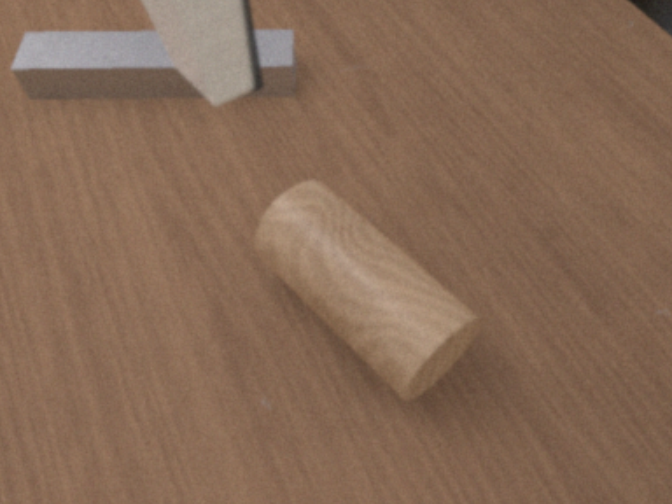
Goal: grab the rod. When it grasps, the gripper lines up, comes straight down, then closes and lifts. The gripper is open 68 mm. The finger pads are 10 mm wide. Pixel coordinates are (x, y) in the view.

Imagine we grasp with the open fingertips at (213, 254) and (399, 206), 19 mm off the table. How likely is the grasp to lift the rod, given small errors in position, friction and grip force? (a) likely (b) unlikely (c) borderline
c
